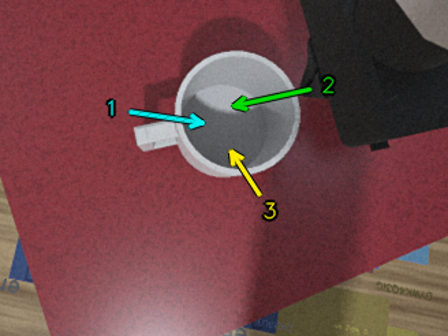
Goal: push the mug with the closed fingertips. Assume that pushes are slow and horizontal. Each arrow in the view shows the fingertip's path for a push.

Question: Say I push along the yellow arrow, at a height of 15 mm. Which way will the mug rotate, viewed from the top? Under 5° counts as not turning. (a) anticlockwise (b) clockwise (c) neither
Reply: c
